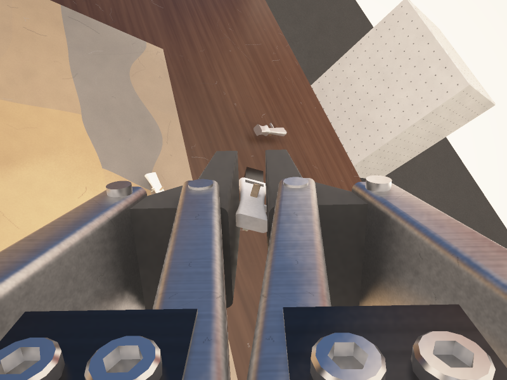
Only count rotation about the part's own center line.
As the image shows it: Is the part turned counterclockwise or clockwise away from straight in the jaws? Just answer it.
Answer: Clockwise
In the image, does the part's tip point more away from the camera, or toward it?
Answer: Away
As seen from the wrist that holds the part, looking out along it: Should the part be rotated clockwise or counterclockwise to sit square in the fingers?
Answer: Counterclockwise
